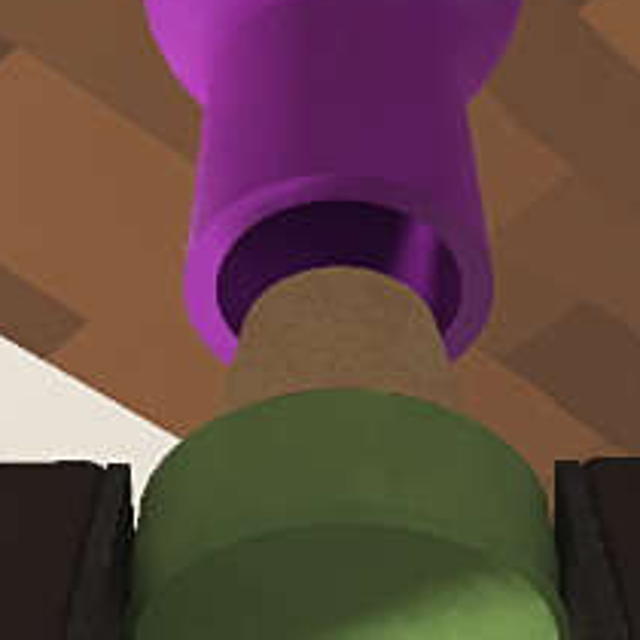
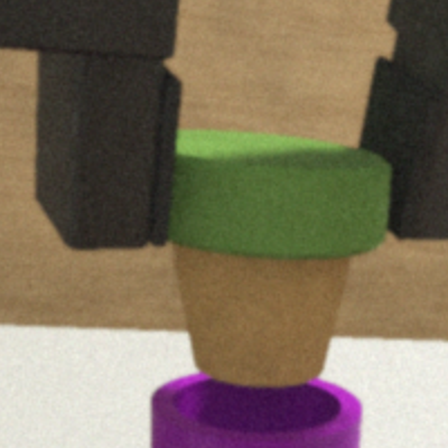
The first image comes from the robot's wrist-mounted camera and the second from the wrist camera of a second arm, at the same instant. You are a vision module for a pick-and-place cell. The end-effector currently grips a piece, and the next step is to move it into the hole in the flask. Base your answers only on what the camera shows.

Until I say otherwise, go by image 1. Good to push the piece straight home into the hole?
Yes. It's lined up and straight, so slide it straight in.

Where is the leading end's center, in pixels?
(339, 338)

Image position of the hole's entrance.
(338, 292)

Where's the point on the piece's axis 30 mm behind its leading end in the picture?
(344, 616)

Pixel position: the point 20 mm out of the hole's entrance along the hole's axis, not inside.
(341, 451)

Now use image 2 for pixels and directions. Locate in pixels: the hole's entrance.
(258, 401)

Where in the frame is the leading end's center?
(259, 365)

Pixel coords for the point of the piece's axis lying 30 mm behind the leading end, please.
(265, 172)

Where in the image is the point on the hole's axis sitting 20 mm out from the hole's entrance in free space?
(262, 280)

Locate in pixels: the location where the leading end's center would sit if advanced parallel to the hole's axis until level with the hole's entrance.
(258, 401)

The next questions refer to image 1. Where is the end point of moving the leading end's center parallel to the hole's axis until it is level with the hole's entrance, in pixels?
(338, 293)
